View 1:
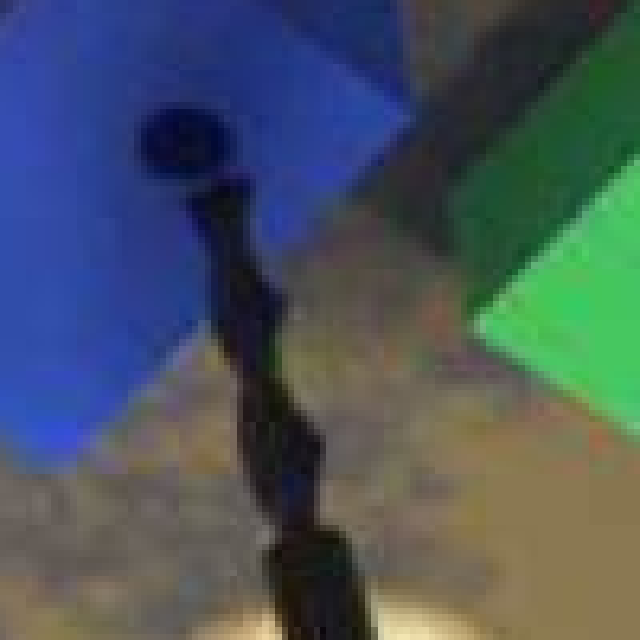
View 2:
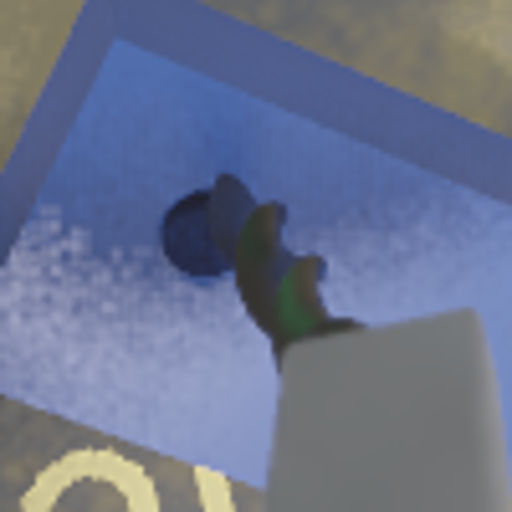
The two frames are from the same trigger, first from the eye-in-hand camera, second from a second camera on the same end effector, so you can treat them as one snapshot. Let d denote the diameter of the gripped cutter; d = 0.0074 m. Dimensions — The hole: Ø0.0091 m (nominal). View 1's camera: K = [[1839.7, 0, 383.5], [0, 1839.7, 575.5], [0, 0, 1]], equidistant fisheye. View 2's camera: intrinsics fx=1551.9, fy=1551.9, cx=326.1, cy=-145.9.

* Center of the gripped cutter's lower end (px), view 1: (219, 193)
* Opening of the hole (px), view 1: (184, 147)
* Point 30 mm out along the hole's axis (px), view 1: (173, 331)
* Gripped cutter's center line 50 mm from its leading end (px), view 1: (311, 567)
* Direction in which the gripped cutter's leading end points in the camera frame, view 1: [-0.21, -0.74, 0.64]
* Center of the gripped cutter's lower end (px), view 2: (238, 206)
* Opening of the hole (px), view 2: (207, 237)
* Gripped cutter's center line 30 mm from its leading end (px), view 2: (291, 293)
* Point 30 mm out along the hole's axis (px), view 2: (243, 392)
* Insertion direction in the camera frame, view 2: [-0.17, -0.17, 0.97]
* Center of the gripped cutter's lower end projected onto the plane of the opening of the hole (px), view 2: (234, 195)
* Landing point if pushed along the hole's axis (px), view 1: (220, 178)
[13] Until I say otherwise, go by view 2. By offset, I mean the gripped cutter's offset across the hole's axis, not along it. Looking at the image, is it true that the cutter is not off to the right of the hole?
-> No
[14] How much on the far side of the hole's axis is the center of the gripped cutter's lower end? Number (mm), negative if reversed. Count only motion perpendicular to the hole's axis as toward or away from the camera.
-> -3
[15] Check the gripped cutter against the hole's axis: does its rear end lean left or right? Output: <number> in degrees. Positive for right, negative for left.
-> 4
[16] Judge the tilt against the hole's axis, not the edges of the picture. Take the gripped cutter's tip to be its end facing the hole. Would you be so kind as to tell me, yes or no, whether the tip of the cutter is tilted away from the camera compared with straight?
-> Yes
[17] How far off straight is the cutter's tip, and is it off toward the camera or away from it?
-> 9°, away from the camera
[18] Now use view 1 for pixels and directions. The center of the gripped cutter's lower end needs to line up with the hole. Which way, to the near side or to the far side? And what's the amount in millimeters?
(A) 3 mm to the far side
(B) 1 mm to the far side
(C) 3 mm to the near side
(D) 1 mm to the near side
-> C
